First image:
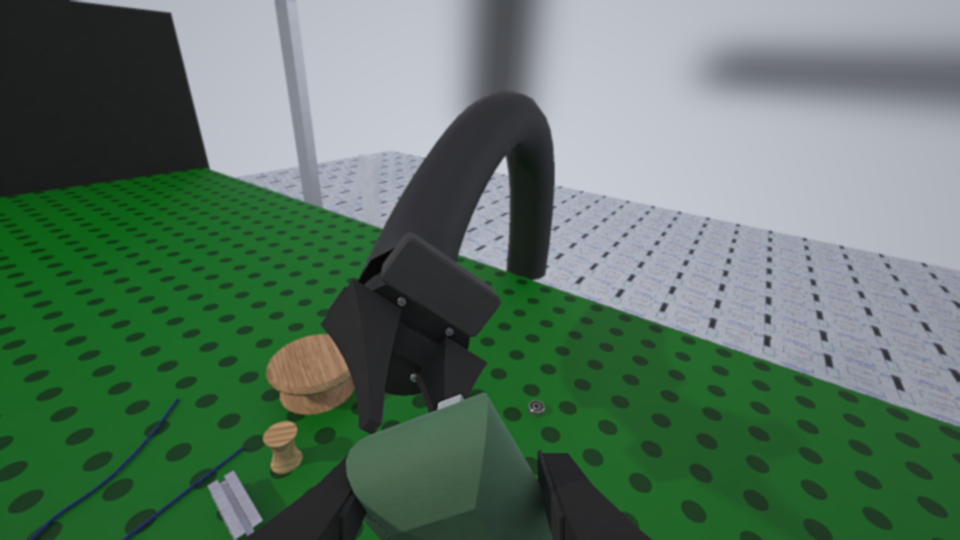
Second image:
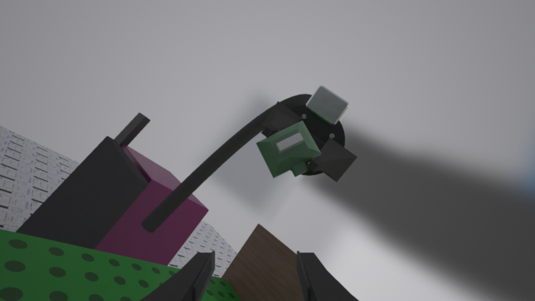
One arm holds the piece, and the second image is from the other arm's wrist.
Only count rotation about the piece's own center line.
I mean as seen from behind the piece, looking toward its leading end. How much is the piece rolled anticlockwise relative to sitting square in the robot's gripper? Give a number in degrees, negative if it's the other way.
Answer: 25.3

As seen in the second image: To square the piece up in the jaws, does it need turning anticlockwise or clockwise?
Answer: anticlockwise

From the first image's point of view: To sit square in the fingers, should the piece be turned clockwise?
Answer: yes
